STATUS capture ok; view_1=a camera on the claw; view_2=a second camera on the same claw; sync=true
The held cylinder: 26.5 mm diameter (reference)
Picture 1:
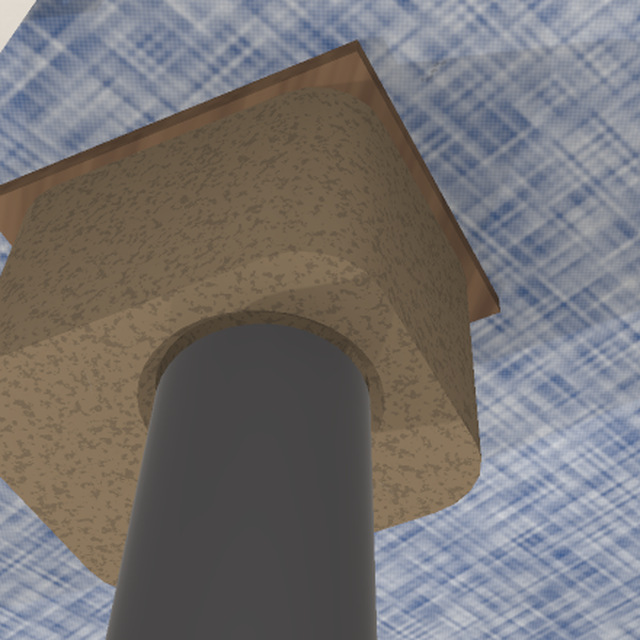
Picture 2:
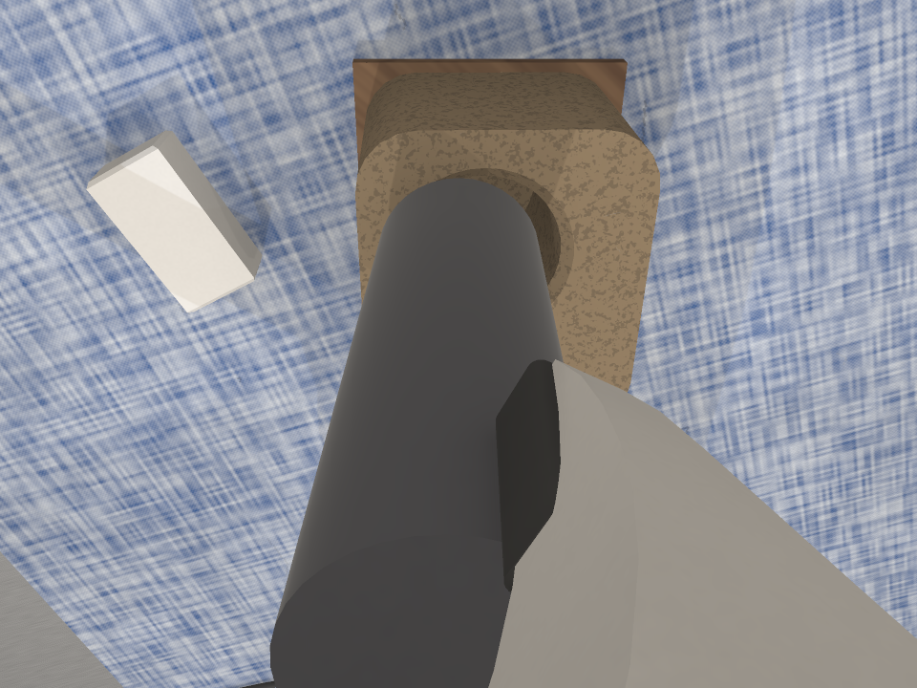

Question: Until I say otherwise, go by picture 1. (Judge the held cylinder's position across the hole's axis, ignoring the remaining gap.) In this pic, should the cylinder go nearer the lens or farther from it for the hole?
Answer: Farther

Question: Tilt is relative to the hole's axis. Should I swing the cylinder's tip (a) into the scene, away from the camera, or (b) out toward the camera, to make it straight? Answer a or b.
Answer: b

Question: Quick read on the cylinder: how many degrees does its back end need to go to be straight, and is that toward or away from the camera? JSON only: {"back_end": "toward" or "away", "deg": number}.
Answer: {"back_end": "away", "deg": 5}
